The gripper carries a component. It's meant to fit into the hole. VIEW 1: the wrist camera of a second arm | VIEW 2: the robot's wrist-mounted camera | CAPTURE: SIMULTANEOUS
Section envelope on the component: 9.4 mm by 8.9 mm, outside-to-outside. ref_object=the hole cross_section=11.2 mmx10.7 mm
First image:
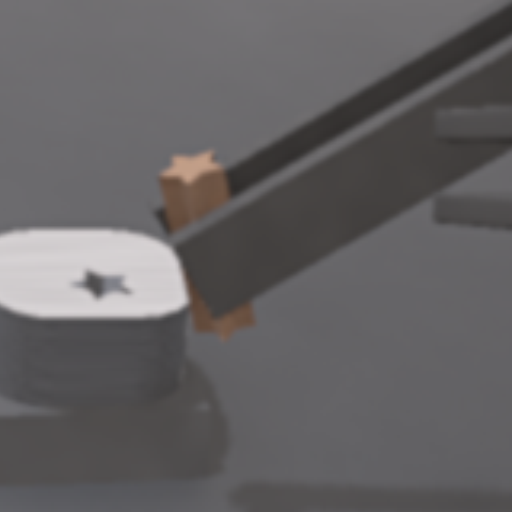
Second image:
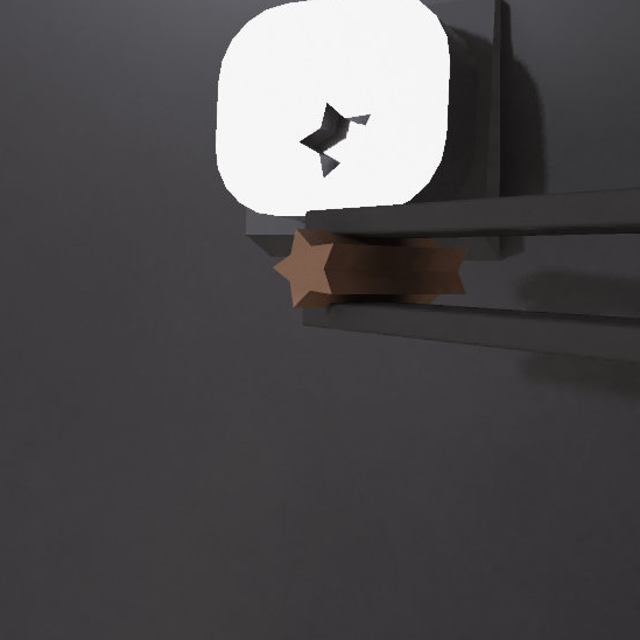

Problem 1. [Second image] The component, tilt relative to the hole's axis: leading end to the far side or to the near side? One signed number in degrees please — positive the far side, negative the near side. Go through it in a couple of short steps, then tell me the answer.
Leading end at (439, 271)
20 mm back along its center line: (344, 269)
If it were straight, that would be at (394, 266)
The difference has a component of 49.0 px to the far side
At about 8.31 px/mm, that's 49.0 / 8.31 = 5.9 mm
Its tail end leans asin(5.9 / 20) = 17° that way, so its leading end points to the near side
Final answer: -17
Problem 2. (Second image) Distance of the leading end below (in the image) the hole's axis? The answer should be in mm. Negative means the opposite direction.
13.5
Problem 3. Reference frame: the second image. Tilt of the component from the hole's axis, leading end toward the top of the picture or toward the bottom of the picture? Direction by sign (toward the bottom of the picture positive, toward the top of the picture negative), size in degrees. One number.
-6
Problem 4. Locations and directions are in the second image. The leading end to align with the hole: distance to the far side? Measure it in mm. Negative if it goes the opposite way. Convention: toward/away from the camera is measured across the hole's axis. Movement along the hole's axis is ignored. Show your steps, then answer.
The second image: leading end at (439, 271), hole at (337, 139)
The first image: leading end at (226, 323), hole at (102, 284)
Let g be the gap along the axis, d the offset away from the second image's camera, and s the offset downward in the second image
s ≈ 13.5 mm
In the second image it looks -19.3 mm out along the axis: 0.37 g + 0.92 d - 0.11 s = -19.3
In the first image it looks -4.2 mm out along the axis: 0.89 g + 0.03 d - 0.45 s = -4.2
Solving: g = 2.8 mm, d = -20.5 mm
Final answer: 20.5
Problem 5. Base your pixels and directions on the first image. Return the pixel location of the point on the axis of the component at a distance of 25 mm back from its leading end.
(194, 180)
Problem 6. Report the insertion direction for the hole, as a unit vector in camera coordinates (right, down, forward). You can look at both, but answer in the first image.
[-0.08, 0.92, 0.39]
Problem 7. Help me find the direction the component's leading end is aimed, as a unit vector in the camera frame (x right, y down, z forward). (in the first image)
[0.23, 0.86, 0.45]
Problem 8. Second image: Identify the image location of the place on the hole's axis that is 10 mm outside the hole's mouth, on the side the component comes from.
(312, 129)
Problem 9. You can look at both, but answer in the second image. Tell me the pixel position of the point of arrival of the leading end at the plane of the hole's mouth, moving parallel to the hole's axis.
(444, 271)
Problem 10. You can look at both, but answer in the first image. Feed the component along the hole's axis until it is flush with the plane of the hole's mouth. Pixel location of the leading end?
(223, 339)
